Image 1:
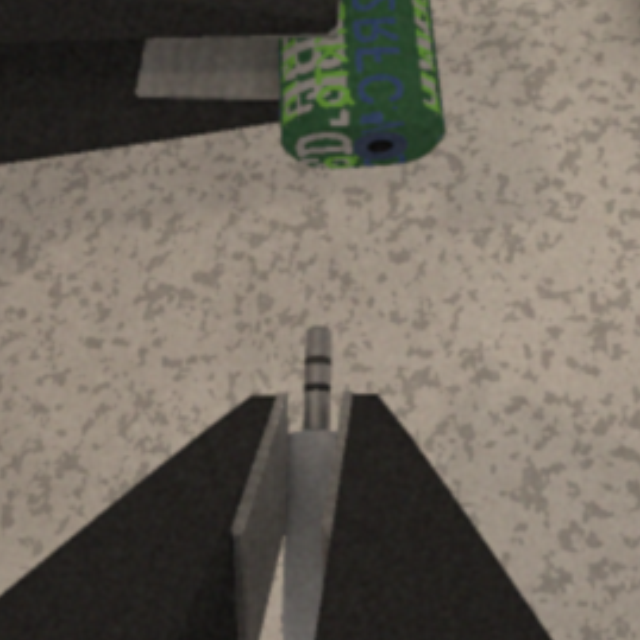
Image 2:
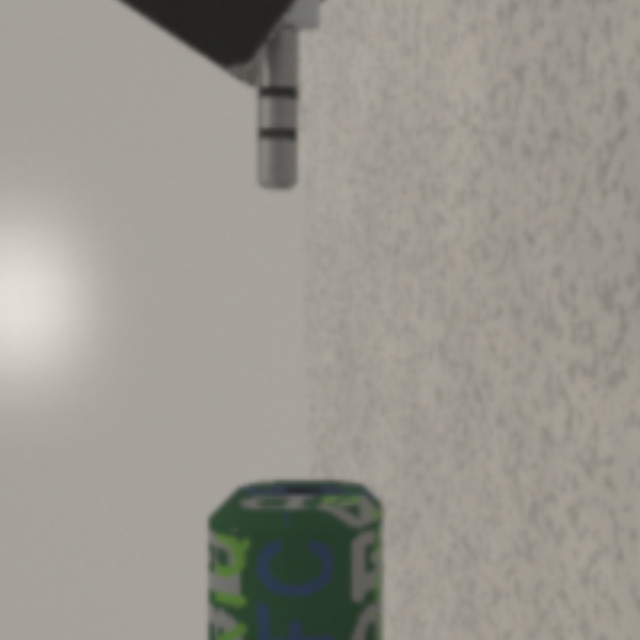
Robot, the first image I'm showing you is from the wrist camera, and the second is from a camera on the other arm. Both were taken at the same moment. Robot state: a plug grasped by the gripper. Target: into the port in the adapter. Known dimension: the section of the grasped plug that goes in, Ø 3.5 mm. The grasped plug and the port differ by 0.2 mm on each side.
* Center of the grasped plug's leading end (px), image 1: (319, 328)
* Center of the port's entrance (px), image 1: (380, 146)
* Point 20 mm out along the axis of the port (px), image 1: (390, 271)
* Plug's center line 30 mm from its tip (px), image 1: (312, 573)
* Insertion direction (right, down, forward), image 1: [-0.07, -0.88, 0.47]
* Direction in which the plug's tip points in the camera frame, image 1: [0.00, -0.90, 0.44]
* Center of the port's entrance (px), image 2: (303, 490)
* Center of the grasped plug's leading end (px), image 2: (277, 189)
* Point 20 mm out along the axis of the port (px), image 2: (302, 282)
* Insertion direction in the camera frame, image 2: [0.00, 1.00, 0.05]
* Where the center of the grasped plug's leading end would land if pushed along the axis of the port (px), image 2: (279, 505)
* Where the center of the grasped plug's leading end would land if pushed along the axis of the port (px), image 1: (311, 146)
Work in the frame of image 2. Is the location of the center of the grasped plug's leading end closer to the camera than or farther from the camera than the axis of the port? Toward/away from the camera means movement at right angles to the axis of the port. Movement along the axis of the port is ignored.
Closer
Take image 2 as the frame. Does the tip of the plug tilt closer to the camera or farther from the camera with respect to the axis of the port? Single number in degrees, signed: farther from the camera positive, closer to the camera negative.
4
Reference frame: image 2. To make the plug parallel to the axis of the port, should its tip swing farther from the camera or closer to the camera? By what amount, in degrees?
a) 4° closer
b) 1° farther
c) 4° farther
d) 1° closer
a
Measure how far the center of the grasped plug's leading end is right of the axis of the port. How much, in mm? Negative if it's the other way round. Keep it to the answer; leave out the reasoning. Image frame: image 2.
-2.2
